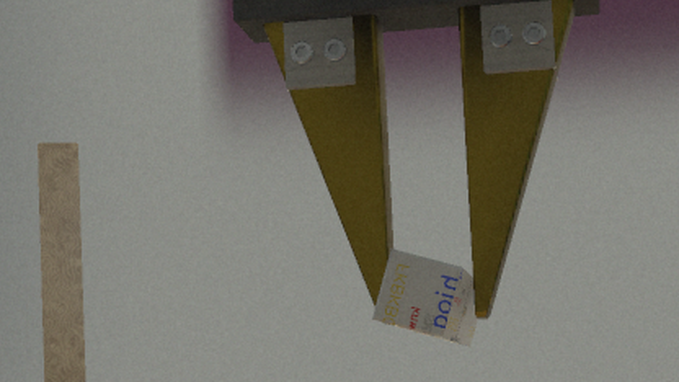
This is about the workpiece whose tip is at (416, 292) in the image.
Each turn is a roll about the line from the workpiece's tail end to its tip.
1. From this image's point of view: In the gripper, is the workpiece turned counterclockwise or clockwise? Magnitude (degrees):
18 degrees clockwise
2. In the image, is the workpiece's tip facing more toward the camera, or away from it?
Toward
